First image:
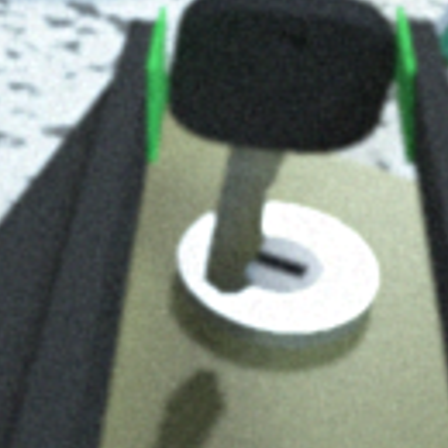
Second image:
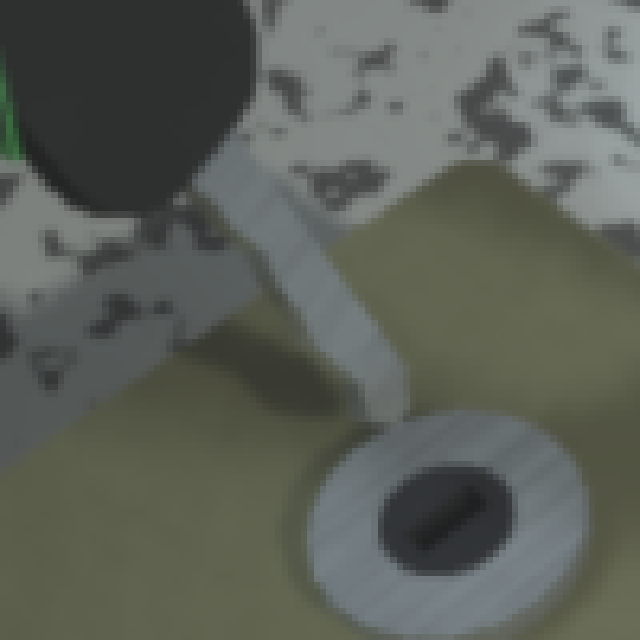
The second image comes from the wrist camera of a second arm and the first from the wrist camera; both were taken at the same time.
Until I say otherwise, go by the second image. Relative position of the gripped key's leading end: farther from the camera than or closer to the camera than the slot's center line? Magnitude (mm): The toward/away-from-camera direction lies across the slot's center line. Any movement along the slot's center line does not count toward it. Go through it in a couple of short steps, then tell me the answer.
The second image: leading end at (392, 417), slot at (446, 519)
The first image: leading end at (228, 287), slot at (278, 263)
Let g be the gap along the axis, d the offset away from the second image's camera, and s the offset to the right in the second image
s ≈ -1.9 mm
In the second image it looks 11.0 mm out along the axis: 0.63 g + 0.78 d + 0.01 s = 11.0
In the first image it looks -3.9 mm out along the axis: 0.8 g - 0.46 d + 0.38 s = -3.9
Solving: g = 2.8 mm, d = 11.8 mm
Answer: Farther, 11.8 mm
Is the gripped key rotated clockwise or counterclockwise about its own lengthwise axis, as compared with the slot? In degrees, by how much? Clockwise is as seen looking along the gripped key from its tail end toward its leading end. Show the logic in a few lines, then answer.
Across its leading end, its midline runs from (387, 425) to (398, 408)
Matched to the slot, that would run from (384, 424) to (401, 409)
So it's rolled about 21° counterclockwise
Answer: Counterclockwise, 21 deg
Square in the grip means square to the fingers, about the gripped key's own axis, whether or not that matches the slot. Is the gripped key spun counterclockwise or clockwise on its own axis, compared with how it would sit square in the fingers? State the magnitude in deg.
Clockwise, 2 deg
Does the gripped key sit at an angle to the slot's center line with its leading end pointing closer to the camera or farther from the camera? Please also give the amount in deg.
Closer, 14 deg
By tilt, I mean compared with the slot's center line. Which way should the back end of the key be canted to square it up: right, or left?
It should be canted right.
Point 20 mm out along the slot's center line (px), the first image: (296, 138)
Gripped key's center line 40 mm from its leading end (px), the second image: (149, 89)
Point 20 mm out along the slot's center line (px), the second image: (403, 379)
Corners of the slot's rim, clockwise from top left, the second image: (402, 534), (468, 485), (490, 504), (424, 554)
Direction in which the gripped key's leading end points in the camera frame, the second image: [0.44, 0.62, 0.65]
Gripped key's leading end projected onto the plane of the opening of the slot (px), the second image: (399, 436)
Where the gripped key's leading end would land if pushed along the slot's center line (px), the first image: (225, 305)
